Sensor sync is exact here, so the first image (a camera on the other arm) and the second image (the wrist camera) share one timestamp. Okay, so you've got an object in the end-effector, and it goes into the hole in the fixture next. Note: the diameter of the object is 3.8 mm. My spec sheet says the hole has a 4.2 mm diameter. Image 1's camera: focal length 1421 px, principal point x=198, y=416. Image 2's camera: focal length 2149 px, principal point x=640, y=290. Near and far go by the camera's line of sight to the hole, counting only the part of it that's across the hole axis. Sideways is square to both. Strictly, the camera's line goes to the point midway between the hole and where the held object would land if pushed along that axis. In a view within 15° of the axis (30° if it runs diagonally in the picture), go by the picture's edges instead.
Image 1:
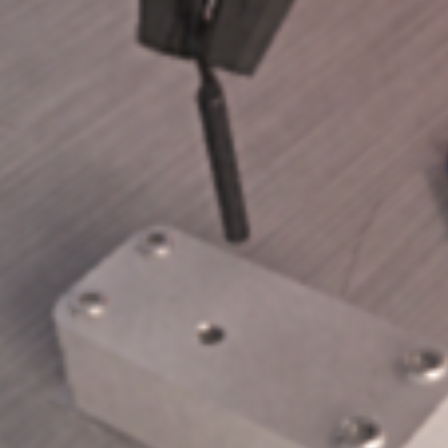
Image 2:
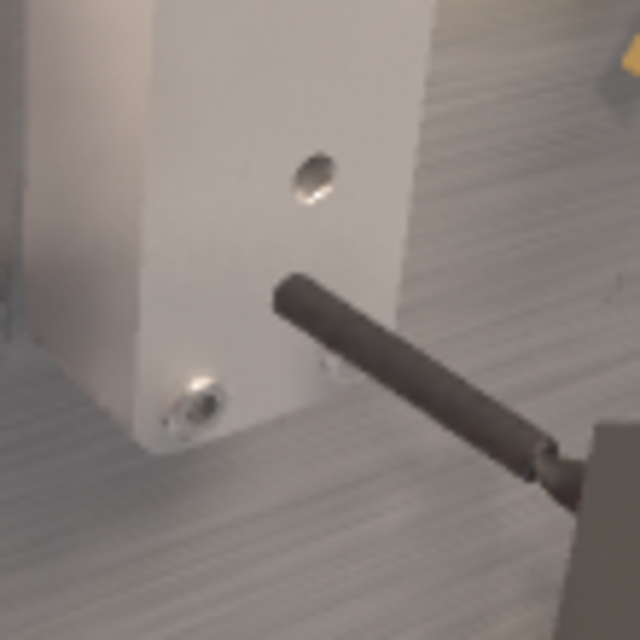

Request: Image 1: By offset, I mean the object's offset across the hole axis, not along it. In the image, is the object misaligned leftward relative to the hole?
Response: No

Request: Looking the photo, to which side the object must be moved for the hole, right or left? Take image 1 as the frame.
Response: Left

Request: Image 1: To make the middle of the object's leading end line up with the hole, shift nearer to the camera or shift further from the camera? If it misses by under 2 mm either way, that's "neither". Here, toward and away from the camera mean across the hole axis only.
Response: Nearer

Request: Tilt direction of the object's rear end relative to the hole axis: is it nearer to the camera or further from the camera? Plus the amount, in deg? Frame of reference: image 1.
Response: Nearer, 6°

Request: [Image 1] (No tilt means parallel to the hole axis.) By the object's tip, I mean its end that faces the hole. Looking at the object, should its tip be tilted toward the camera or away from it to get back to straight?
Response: toward

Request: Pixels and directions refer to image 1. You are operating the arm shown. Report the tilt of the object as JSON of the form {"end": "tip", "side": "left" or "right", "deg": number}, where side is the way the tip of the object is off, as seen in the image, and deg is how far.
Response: {"end": "tip", "side": "right", "deg": 5}

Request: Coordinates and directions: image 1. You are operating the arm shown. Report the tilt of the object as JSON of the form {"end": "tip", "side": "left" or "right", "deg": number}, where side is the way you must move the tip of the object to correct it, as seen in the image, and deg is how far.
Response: {"end": "tip", "side": "left", "deg": 5}
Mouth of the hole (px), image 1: x=210, y=334
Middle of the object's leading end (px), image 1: x=237, y=236
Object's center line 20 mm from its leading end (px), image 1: x=218, y=135
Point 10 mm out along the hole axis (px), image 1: x=204, y=284
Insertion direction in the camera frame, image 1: [0.08, 0.68, 0.73]
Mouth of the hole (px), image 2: x=315, y=177
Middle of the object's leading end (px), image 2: x=286, y=291
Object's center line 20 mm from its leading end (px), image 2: x=470, y=413
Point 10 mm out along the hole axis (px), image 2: x=386, y=234
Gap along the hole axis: 11.0 mm
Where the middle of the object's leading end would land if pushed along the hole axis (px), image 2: x=209, y=224
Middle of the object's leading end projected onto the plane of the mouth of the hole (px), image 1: x=242, y=291

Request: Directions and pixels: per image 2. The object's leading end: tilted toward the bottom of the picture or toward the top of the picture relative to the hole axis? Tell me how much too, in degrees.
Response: Down, 6°

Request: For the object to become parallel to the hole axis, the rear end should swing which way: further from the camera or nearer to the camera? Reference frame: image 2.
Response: Nearer

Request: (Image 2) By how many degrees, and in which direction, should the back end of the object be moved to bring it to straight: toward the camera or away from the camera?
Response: 5°, toward the camera
